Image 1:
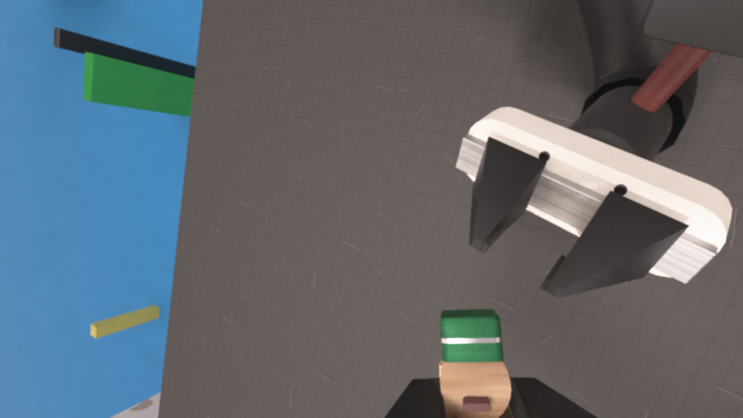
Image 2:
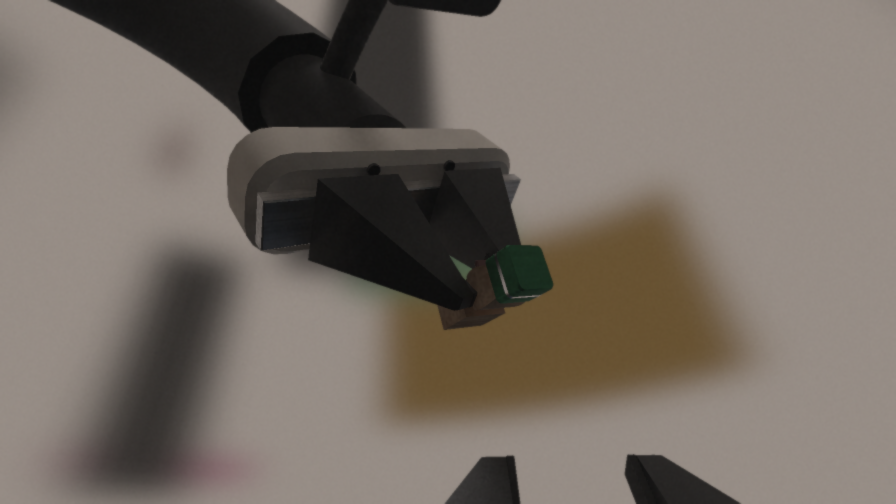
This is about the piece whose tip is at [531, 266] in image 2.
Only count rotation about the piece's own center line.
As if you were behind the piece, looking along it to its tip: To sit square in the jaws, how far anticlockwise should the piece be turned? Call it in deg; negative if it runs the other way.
-9
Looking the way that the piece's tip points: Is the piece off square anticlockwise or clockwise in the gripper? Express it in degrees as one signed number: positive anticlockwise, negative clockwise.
9
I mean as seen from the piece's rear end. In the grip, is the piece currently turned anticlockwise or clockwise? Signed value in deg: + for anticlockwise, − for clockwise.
9
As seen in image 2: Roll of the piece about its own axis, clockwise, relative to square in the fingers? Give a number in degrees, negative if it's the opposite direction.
9
